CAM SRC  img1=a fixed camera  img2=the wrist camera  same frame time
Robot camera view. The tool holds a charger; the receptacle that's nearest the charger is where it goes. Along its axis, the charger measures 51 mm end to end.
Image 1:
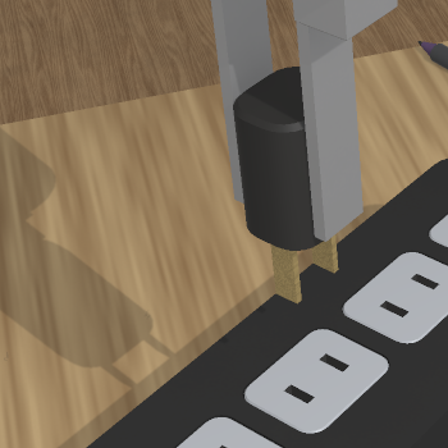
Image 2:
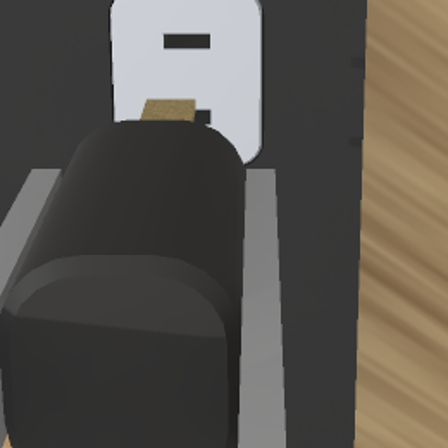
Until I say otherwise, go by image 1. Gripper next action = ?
It's lined up and straight, so slide it straight in.
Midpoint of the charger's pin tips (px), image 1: (307, 282)
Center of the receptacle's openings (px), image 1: (316, 378)
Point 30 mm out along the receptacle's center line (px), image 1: (308, 280)
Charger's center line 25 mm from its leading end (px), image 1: (299, 194)
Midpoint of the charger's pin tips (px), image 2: (172, 149)
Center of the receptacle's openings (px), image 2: (187, 79)
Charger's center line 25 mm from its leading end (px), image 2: (152, 238)
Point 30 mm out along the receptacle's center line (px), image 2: (171, 152)
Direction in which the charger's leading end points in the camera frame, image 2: [0.00, -0.25, 0.97]
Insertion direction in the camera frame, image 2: [0.00, -0.25, 0.97]
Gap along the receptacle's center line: 29 mm
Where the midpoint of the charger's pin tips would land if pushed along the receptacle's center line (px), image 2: (188, 78)
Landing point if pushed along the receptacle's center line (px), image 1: (316, 378)
